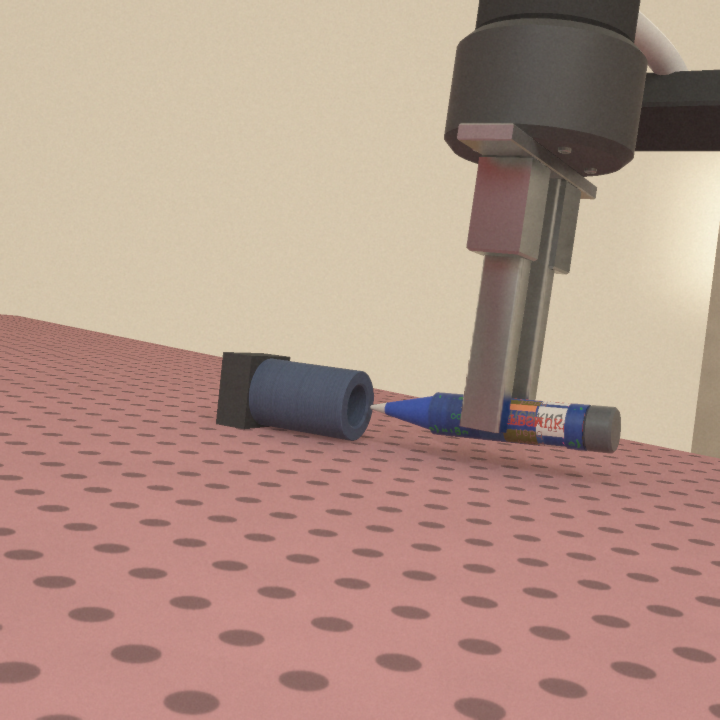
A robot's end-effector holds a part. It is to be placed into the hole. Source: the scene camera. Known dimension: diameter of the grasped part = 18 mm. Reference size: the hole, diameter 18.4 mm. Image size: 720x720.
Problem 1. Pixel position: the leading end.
(371, 407)
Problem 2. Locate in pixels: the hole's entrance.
(358, 406)
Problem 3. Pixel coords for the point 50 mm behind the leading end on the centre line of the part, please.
(478, 417)
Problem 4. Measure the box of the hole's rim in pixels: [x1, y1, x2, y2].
[348, 385, 367, 426]
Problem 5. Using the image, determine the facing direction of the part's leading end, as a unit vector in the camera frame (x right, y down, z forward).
[-0.87, -0.06, 0.48]
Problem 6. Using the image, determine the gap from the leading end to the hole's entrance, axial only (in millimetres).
4.4 mm
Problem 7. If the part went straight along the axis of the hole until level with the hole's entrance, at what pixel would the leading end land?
(362, 405)
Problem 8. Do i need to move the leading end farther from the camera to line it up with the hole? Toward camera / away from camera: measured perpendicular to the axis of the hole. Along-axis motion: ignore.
no
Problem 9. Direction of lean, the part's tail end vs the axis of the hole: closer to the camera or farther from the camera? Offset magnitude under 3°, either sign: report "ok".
ok
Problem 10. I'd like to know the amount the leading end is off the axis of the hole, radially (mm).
4.3 mm
